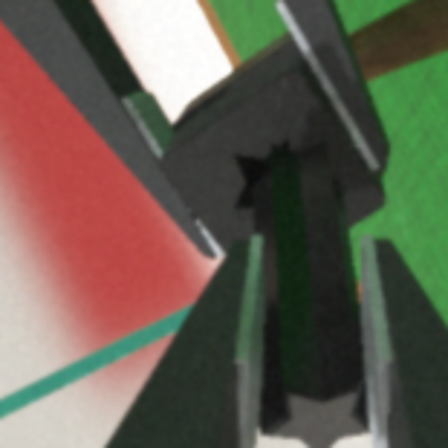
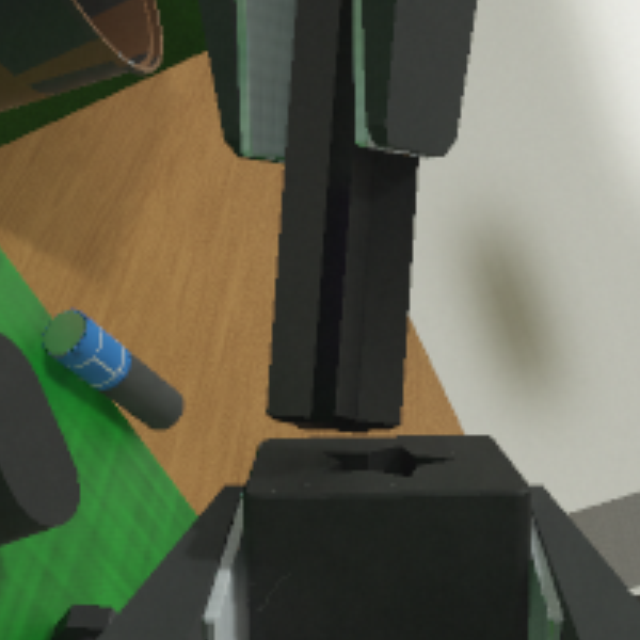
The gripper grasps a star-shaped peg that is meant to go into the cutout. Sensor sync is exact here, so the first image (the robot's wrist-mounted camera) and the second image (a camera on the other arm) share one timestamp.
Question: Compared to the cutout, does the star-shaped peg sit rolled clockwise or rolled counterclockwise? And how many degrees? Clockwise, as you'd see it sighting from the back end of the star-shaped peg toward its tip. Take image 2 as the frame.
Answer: 17° clockwise
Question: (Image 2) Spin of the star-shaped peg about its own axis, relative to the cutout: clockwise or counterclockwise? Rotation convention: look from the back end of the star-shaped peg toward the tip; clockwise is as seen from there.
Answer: Clockwise
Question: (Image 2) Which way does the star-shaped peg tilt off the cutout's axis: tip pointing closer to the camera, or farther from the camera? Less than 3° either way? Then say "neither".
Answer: Closer
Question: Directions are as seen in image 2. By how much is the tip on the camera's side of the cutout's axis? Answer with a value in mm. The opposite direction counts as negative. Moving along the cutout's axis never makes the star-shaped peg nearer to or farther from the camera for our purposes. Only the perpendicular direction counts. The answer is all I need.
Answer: 0.3
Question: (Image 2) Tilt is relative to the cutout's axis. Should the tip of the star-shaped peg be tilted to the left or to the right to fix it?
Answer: The tip should be tilted to the right.
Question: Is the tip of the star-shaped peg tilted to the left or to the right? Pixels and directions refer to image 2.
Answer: The tip is tilted to the left.
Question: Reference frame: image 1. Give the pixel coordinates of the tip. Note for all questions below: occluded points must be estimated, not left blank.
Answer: (297, 172)
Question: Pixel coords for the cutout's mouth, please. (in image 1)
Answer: (272, 183)
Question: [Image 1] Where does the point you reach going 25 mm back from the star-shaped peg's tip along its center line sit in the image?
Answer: (306, 269)
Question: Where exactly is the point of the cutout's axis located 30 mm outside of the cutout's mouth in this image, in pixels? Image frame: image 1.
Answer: (259, 249)
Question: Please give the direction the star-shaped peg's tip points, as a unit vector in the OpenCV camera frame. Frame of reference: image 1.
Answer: [-0.06, -0.62, 0.78]
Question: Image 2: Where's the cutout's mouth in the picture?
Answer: (382, 461)
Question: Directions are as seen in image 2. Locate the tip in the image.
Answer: (332, 427)
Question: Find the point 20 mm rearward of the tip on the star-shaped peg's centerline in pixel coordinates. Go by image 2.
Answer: (345, 250)
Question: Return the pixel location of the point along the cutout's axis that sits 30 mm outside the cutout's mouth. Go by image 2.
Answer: (379, 184)
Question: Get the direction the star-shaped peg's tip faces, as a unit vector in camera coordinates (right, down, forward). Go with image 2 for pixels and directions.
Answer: [-0.07, 1.00, -0.05]
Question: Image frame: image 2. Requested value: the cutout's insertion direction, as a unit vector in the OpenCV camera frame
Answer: [0.01, 0.97, 0.24]
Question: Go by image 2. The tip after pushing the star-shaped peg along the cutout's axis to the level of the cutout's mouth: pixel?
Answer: (333, 462)
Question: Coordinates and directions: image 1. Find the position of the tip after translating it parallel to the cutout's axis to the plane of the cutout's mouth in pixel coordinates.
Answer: (298, 165)
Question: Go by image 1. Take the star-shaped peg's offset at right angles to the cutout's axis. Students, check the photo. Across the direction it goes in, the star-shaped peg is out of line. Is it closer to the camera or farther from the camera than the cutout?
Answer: Closer
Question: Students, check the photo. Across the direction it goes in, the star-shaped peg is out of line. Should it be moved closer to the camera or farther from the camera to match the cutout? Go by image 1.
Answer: Farther
